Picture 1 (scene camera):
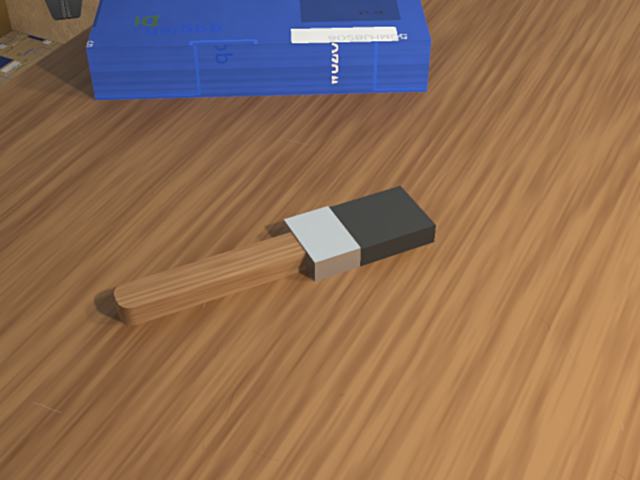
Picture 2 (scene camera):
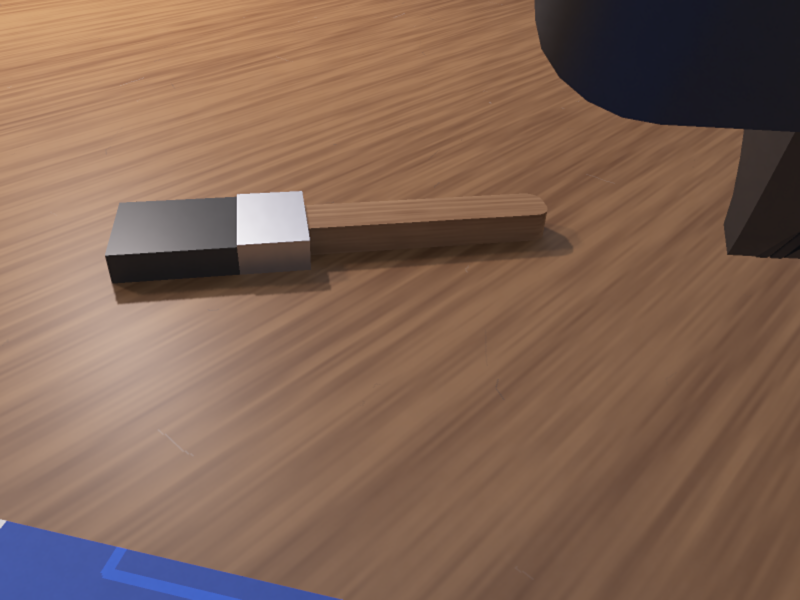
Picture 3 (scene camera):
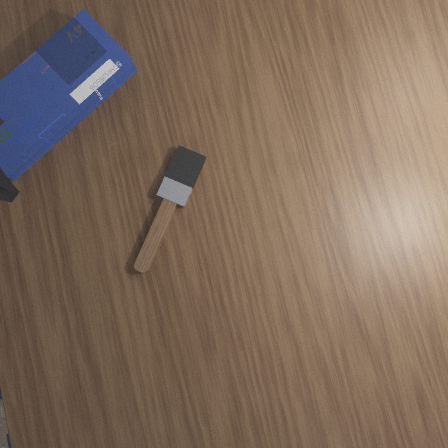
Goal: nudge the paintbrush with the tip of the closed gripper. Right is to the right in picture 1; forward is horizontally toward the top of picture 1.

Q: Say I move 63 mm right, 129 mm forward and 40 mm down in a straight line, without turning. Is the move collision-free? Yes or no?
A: Yes
